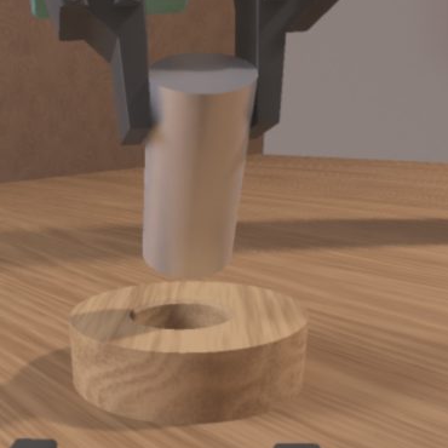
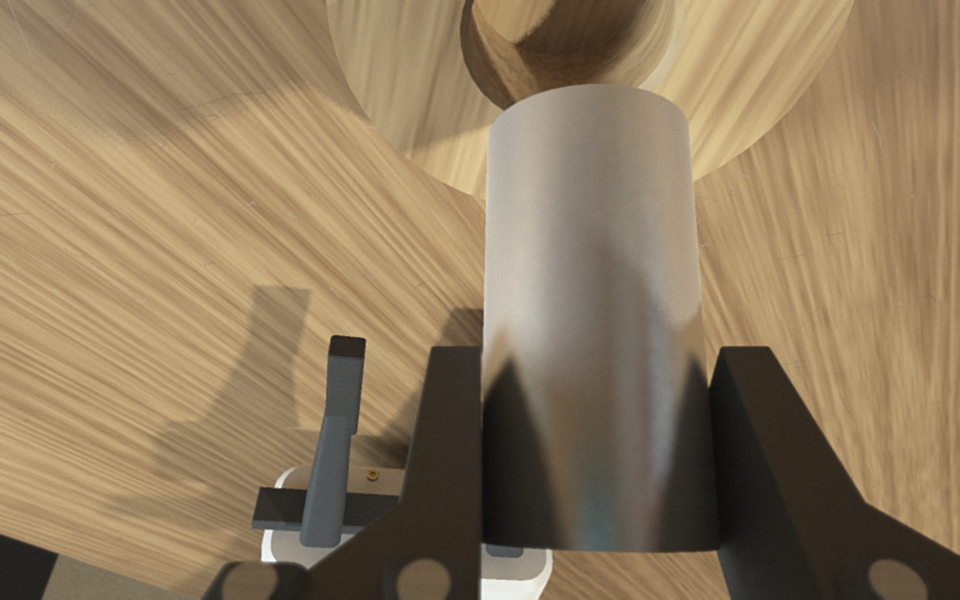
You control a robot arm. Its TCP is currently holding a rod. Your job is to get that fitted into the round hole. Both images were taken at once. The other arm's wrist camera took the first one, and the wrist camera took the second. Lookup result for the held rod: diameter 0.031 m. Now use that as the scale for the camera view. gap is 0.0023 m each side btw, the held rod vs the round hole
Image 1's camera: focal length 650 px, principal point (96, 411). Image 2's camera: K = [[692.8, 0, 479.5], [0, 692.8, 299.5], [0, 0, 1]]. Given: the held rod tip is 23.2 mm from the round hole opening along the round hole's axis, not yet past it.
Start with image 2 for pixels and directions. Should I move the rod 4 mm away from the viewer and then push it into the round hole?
Not yet. That move goes the wrong way. Swing the rod's rear end 5° to the right and 21° toward the viewer, pivoting on its tip. Move the rod 4 mm toward the viewer. Then push it straight in.
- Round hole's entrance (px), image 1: (181, 313)
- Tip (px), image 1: (186, 252)
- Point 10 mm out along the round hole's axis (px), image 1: (181, 286)
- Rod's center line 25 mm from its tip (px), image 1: (192, 185)
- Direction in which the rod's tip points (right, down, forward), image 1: [0.03, 0.68, 0.73]
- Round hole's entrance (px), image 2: (572, 35)
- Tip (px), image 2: (586, 141)
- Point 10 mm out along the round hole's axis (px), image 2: (576, 69)
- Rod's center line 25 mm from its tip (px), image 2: (590, 294)
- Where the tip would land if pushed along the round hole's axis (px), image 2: (574, 57)
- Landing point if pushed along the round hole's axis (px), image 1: (185, 316)
